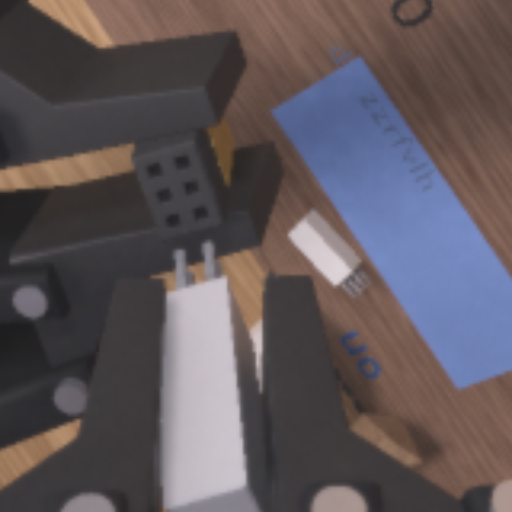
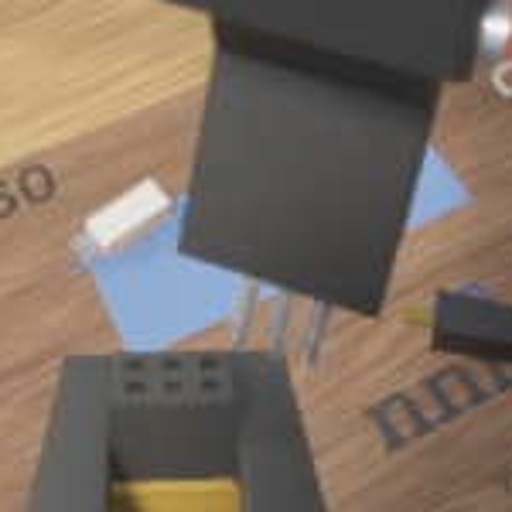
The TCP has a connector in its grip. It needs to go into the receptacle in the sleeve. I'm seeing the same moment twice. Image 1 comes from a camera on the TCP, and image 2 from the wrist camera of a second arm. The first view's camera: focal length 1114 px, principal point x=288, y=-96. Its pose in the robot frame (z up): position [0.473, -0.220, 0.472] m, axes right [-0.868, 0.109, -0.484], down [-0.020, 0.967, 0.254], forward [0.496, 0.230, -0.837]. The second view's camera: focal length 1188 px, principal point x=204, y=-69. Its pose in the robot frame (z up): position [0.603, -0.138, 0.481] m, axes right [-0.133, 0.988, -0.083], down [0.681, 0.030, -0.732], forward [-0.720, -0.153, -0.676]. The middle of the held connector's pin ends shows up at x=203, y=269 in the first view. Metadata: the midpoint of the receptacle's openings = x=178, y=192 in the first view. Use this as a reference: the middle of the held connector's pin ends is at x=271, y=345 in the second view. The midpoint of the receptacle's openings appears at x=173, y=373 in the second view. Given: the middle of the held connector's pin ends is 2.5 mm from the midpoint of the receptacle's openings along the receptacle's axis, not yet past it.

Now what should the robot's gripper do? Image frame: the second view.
Tilt the connector's tail end 15 deg to the left and 3 deg nearer to the camera, pivoting on its tip. Shift the connector 9.3 mm to the left and 0.7 mm nearer to the camera. Then slide it straight in.

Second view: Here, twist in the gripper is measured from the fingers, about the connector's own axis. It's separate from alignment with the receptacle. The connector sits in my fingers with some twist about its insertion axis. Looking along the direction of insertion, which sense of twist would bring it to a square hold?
Clockwise

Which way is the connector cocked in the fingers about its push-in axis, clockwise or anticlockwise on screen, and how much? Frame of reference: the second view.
anticlockwise, 17°
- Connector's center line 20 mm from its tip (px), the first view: x=213, y=411
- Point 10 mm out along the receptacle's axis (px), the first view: x=170, y=236
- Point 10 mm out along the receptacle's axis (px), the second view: x=172, y=277
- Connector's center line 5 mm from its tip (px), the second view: x=285, y=298
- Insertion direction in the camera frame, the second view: [0.01, 0.97, 0.23]
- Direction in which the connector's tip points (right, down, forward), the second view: [-0.25, 0.95, 0.18]
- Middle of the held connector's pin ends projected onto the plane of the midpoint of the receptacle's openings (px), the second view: x=271, y=369
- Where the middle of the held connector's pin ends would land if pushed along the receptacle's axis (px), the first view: x=204, y=258
